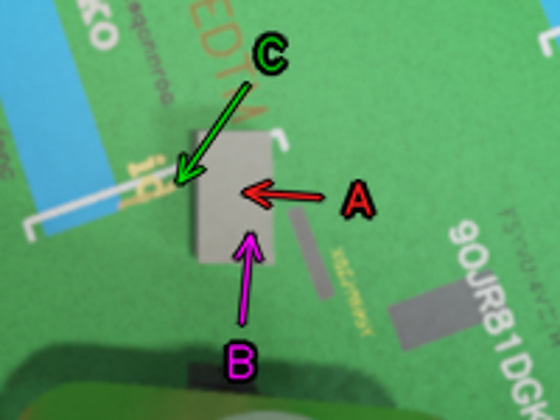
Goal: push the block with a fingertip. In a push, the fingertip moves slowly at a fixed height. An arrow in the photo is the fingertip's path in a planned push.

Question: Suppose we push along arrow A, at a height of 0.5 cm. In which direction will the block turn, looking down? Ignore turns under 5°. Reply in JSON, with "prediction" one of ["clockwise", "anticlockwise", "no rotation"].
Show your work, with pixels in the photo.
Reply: The push goes from (320, 197) to (246, 192).
In the photo, it goes mostly left.
The center of mass is at (231, 193).
The push's line passes through the center of mass.
Pushing left, through the center of mass, slides it with almost no turn.
Answer: {"prediction": "no rotation"}
